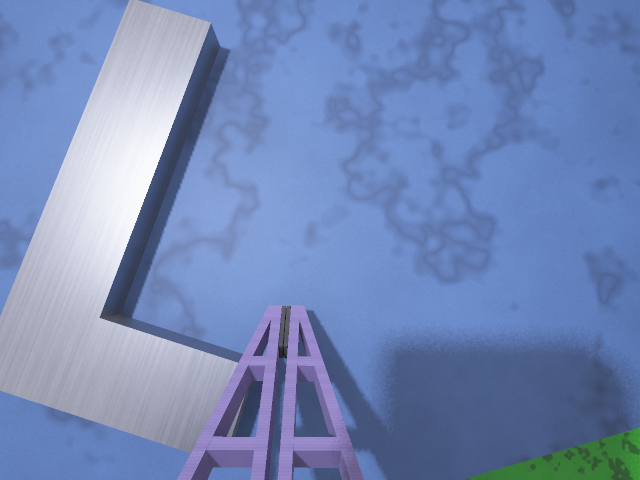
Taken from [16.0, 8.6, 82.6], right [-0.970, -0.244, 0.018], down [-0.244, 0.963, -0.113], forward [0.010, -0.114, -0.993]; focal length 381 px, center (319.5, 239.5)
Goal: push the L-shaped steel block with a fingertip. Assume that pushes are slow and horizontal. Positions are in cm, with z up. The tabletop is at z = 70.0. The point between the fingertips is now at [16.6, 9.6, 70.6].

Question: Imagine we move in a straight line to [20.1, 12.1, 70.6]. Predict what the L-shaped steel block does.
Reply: It slides, and turns clockwise by about 25° (seen from above).

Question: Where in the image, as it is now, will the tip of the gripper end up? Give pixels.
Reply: [154, 362]

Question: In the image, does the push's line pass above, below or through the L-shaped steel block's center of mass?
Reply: Below it

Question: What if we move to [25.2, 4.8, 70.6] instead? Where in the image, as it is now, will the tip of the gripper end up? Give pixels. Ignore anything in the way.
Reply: [69, 100]

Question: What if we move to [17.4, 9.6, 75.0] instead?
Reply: [231, 318]
